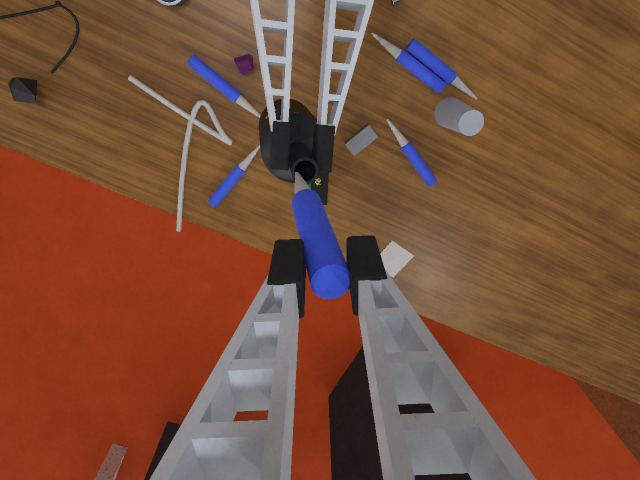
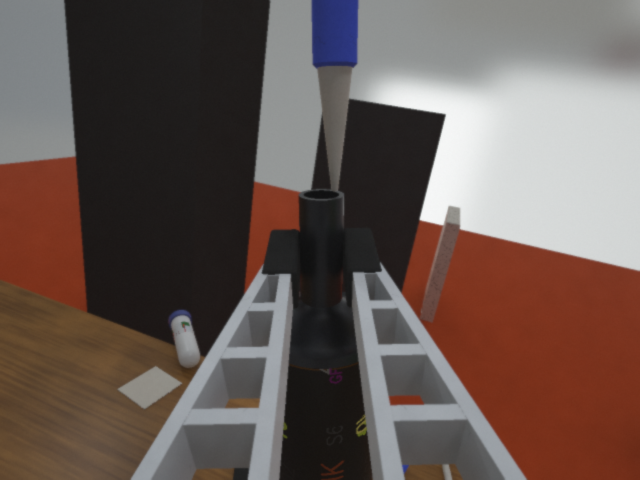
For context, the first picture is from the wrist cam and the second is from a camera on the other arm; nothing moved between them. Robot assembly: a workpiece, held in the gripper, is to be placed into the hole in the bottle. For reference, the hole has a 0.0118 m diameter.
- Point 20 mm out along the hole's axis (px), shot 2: (321, 131)
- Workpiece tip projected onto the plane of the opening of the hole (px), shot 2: (334, 193)
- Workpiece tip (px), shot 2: (334, 190)
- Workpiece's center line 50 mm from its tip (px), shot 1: (309, 213)
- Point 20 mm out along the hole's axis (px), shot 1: (310, 182)
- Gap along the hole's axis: 0.9 mm
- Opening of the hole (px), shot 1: (305, 171)
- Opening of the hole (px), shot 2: (321, 194)
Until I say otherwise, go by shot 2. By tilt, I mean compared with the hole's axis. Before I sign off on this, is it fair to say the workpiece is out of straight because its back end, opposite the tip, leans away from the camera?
Yes
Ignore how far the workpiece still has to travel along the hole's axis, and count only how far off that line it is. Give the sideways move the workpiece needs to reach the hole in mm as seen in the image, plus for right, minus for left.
-4.4 mm
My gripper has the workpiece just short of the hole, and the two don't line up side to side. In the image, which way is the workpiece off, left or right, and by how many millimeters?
Right, 4.4 mm
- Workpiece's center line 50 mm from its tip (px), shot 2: (334, 20)
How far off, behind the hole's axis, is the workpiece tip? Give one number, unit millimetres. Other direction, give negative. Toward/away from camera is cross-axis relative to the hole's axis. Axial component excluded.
1.5
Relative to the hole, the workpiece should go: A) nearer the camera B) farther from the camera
A
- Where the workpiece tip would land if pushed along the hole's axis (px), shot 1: (296, 173)
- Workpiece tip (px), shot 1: (296, 173)
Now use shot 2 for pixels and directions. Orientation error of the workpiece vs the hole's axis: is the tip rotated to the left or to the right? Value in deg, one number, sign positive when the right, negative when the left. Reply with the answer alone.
0.6
